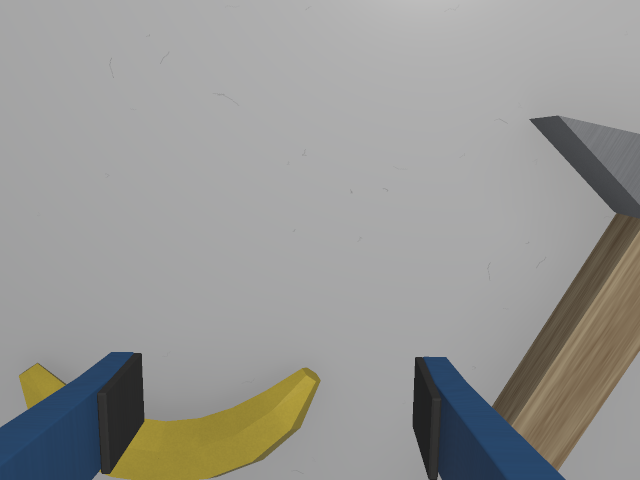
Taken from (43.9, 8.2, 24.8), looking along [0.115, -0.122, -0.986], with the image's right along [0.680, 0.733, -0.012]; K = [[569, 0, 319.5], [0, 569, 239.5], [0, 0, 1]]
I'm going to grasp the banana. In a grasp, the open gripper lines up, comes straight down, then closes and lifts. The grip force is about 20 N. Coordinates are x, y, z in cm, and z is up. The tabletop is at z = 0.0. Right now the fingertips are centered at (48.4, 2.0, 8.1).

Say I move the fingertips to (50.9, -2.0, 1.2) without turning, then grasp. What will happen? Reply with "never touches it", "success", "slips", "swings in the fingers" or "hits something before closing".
hits something before closing

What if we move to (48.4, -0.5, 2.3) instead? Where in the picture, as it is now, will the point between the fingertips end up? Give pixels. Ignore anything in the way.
(247, 367)

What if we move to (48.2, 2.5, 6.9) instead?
(288, 358)

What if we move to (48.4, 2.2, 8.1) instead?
(281, 384)

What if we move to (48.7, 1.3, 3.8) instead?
(279, 358)
